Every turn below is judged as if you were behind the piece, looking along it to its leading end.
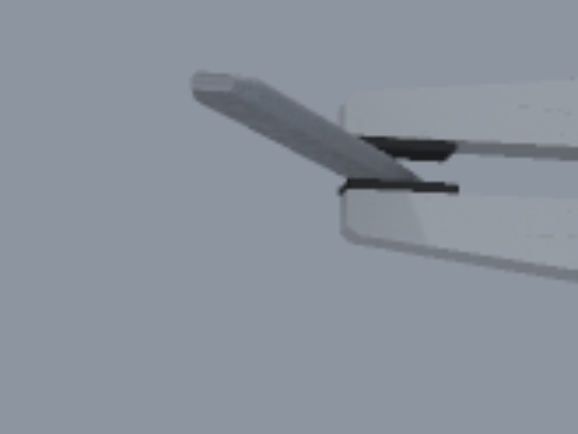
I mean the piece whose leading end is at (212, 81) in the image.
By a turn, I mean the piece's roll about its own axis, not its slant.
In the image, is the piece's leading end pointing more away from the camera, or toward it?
Toward
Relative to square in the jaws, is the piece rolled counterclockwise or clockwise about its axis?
Counterclockwise
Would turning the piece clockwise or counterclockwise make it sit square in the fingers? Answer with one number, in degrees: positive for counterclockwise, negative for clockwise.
-10
